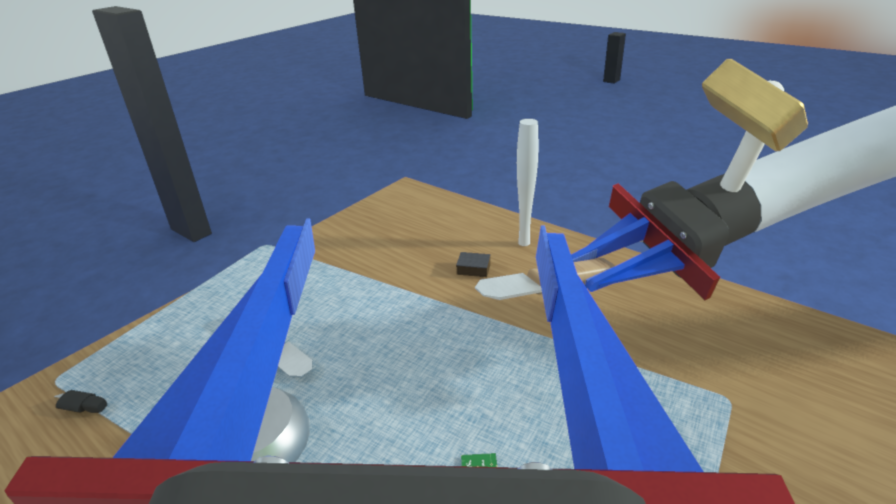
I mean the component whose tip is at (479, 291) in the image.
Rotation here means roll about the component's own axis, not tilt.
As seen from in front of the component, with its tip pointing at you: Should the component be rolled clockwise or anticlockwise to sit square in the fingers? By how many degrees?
clockwise, 15°
